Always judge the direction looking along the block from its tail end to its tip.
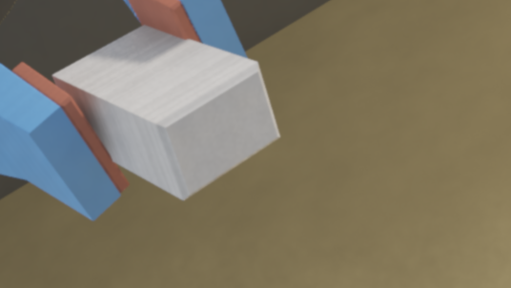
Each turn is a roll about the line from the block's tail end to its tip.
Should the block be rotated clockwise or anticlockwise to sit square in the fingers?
clockwise
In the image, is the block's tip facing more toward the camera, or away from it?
toward
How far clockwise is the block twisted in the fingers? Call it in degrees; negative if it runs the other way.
-14
